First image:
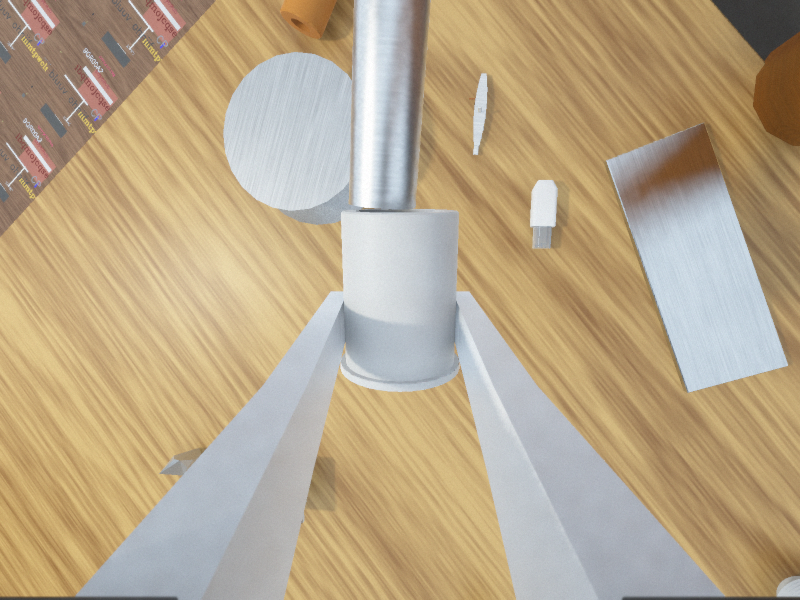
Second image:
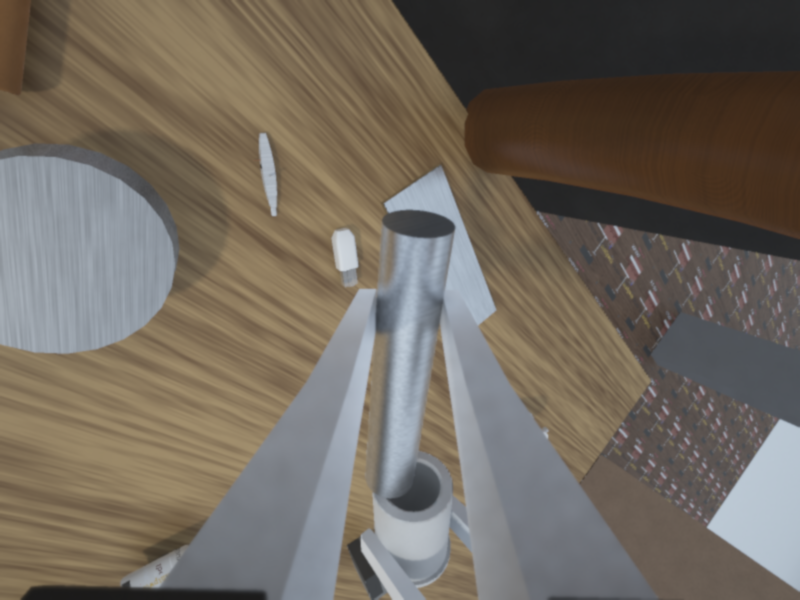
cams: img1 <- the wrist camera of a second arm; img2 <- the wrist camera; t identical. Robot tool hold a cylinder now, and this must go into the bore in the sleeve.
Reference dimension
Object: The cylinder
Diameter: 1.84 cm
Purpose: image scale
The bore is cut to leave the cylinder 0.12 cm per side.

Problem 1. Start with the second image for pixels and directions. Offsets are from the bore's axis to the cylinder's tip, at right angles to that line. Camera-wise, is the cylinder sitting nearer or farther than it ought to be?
farther
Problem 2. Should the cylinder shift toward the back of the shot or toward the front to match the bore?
Toward the front
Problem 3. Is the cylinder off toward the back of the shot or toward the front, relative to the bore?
Toward the back
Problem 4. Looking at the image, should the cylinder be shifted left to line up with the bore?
No
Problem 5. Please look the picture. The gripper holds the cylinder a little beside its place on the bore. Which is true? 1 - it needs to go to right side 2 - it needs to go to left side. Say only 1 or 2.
1
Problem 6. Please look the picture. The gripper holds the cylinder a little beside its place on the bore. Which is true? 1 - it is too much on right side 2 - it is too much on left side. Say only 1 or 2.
2
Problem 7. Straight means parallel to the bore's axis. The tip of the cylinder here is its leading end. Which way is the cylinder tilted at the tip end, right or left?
Left
